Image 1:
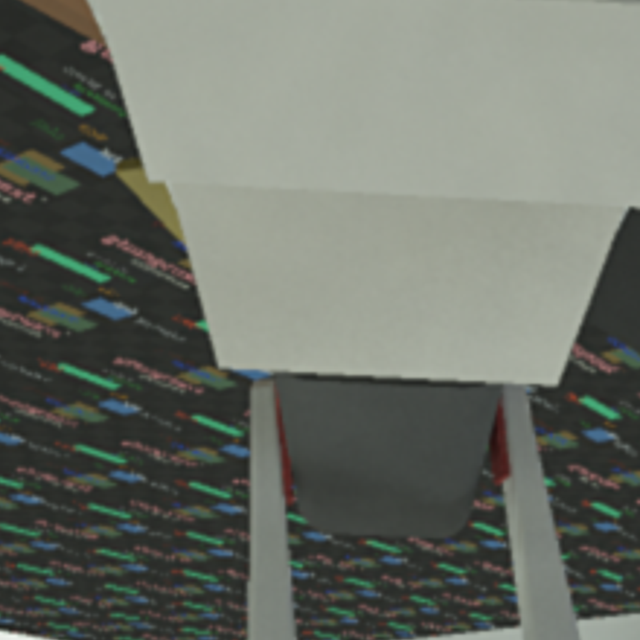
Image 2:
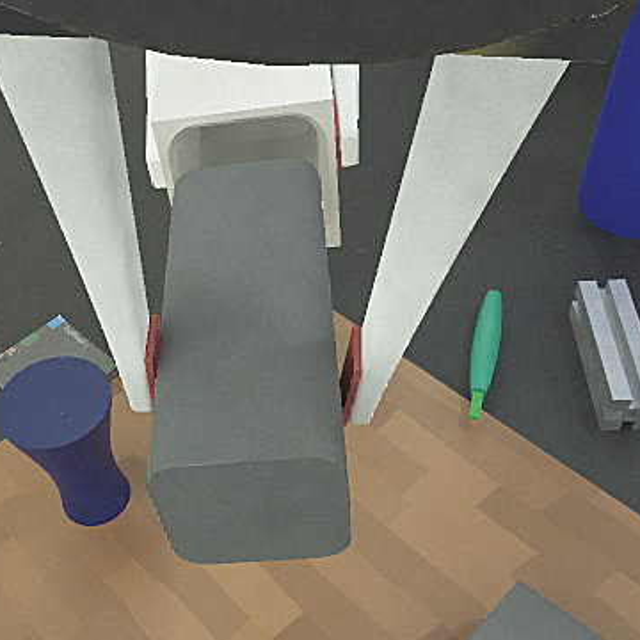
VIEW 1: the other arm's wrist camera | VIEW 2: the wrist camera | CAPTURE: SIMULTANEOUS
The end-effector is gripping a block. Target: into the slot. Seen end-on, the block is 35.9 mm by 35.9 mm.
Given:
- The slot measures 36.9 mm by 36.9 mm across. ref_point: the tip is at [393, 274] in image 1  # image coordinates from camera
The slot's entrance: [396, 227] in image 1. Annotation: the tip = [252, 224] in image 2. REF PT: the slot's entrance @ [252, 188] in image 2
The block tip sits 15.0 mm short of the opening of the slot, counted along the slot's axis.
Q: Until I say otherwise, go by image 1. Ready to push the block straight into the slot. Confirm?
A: Yes. It's lined up and straight, so slide it straight in.
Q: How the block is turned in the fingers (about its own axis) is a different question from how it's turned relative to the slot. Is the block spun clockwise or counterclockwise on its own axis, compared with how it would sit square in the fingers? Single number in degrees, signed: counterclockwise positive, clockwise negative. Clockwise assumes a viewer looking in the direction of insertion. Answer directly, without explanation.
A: 9
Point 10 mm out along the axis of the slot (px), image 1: [394, 259]
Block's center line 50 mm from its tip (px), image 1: [389, 391]
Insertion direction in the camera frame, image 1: [0.03, -0.42, -0.90]
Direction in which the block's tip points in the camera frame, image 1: [0.03, -0.42, -0.91]
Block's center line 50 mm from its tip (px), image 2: [252, 371]
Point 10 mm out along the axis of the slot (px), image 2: [252, 211]
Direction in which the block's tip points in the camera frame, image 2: [0.01, -0.79, 0.61]
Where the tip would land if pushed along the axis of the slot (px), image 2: [252, 188]
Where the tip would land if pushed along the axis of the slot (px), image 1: [396, 227]
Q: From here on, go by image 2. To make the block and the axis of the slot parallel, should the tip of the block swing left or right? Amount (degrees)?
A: 0°
